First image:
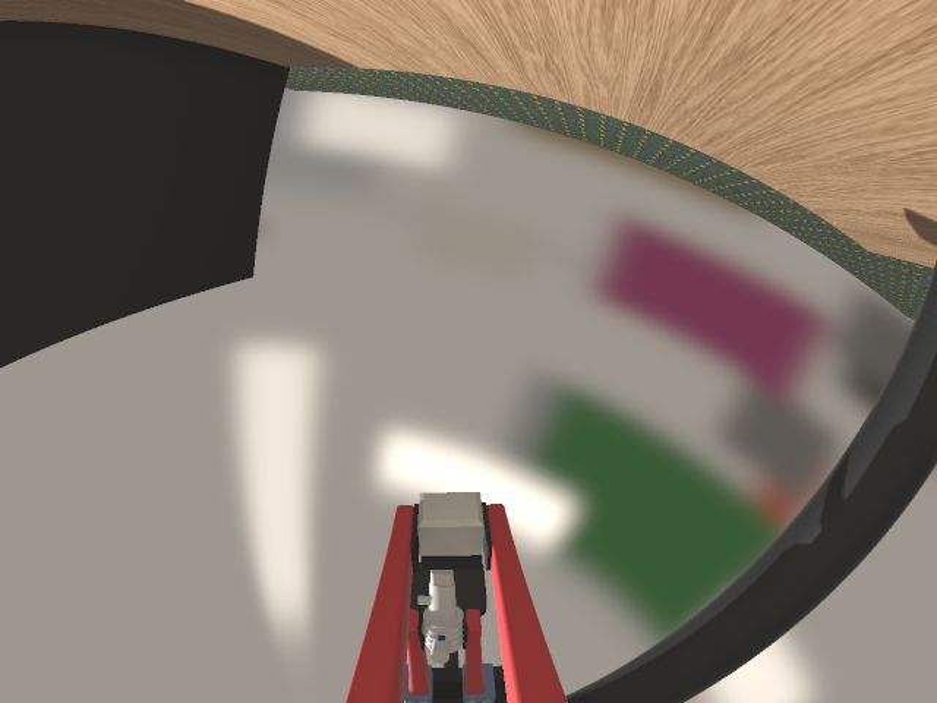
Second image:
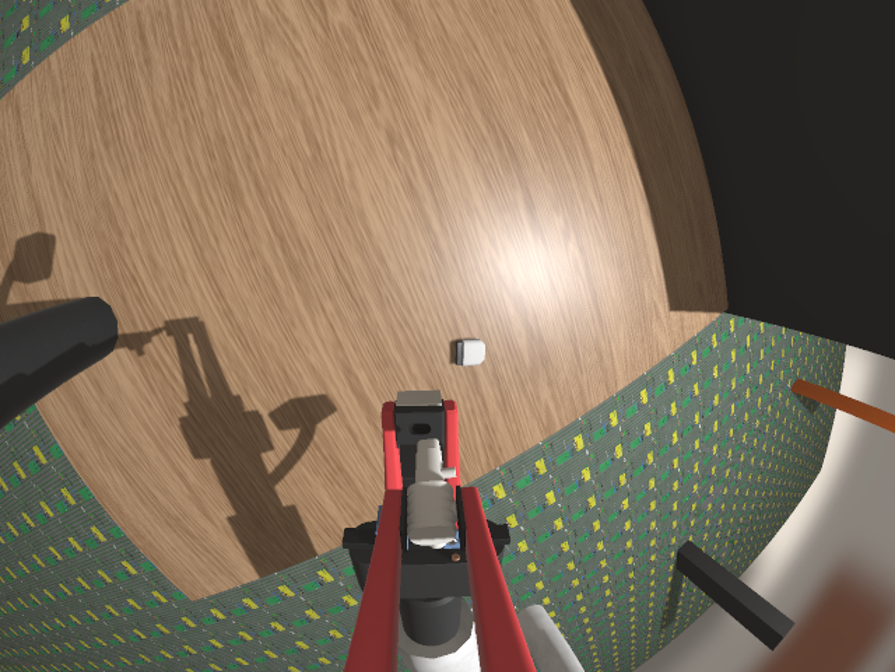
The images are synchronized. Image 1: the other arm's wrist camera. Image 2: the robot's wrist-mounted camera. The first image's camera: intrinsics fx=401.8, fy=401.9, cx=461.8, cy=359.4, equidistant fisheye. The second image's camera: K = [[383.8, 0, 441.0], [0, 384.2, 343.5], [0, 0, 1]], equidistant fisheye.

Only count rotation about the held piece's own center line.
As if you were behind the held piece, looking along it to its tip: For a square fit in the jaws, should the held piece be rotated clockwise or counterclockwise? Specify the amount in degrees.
clockwise, 7°

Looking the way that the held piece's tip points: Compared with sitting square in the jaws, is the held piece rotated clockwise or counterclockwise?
counterclockwise

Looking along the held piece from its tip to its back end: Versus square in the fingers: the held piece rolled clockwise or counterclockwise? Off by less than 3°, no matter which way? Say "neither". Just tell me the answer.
clockwise
